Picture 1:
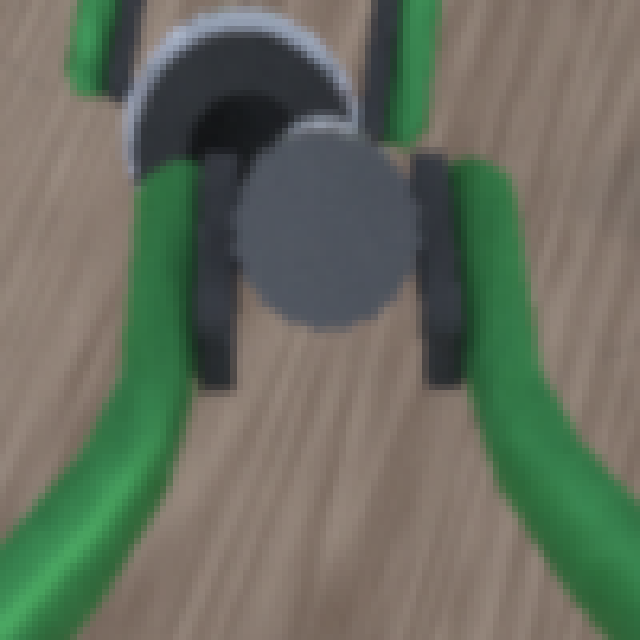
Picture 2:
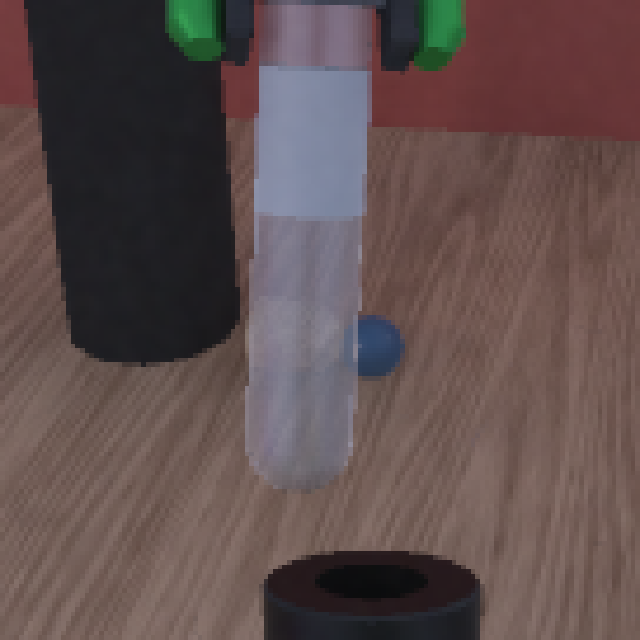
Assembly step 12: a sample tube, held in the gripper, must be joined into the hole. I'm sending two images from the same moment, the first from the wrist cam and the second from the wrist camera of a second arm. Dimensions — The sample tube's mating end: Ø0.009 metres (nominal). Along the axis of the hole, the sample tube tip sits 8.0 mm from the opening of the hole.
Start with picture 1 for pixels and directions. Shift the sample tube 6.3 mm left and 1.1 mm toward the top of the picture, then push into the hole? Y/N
No. Swing the sample tube's tail end 3° right, pivoting on its tip. Then make that move, and guide it straight in.
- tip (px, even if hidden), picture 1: (325, 174)
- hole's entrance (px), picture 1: (245, 152)
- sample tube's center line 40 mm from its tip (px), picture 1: (326, 217)
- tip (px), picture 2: (297, 490)
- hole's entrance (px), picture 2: (371, 580)
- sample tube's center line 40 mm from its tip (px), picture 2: (317, 16)
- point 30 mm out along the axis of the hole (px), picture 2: (371, 234)
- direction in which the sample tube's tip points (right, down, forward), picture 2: [-0.05, 0.99, 0.16]
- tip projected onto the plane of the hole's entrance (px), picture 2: (298, 580)
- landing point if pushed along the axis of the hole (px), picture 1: (320, 166)
